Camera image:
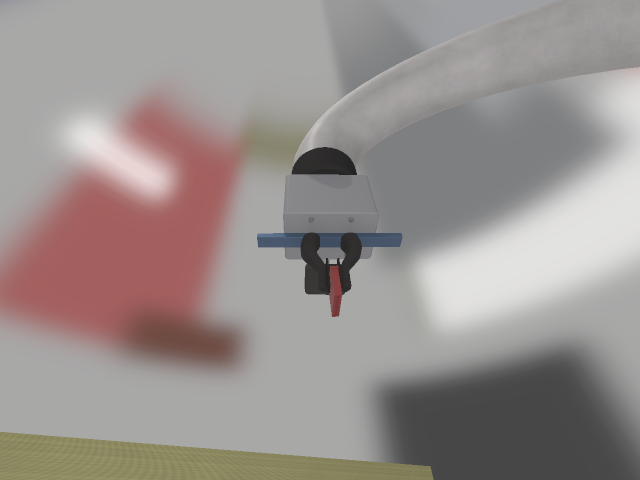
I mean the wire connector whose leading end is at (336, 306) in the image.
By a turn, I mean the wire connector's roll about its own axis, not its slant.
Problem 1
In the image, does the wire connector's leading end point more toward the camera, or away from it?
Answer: toward
